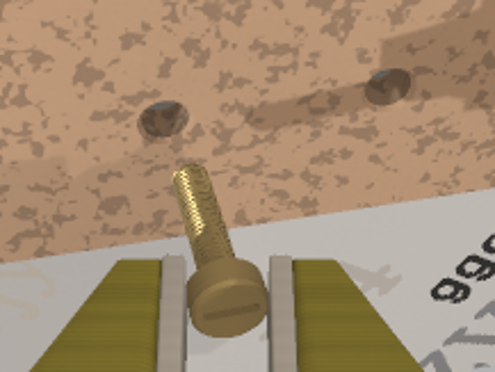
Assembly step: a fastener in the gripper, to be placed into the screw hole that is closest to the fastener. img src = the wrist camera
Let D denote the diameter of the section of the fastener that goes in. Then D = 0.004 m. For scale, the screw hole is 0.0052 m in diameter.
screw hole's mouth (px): (166, 122)
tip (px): (189, 177)
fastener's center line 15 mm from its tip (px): (219, 273)
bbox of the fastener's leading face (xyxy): [171, 162, 208, 192]
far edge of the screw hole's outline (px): (169, 140)
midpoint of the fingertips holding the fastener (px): (227, 285)
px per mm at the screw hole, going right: 9.3
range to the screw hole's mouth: 12.5 cm
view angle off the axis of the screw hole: 42°
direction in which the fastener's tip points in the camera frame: [-0.21, -0.67, 0.72]
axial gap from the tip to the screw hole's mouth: 0.70 cm
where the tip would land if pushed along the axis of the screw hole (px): (179, 132)
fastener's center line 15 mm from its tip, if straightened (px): (214, 285)
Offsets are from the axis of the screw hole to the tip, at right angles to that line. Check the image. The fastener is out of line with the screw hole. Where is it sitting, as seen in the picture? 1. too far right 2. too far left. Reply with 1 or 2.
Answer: 1
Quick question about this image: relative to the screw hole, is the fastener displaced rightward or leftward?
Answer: It's displaced rightward.
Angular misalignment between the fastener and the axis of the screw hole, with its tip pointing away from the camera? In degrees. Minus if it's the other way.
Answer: 6
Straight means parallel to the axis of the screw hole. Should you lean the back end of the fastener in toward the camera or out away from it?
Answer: away
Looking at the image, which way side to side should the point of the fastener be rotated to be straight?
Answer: Right
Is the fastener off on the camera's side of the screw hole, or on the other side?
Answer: the other side
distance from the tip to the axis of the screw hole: 0.22 cm
